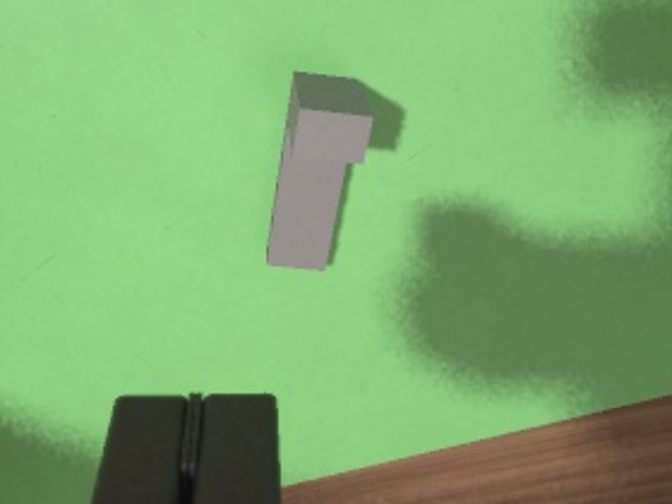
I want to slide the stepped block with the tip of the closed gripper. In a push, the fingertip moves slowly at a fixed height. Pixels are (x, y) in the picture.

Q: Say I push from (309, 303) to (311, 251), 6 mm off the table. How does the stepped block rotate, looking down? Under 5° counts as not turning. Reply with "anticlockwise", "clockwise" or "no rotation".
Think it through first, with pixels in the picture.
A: In the picture, it goes mostly up.
The center of mass is at (316, 155). Projected to the push's height, it's at (315, 148).
The push's line passes through the center of mass.
Pushing up, through the center of mass, slides it with almost no turn.
Answer: no rotation
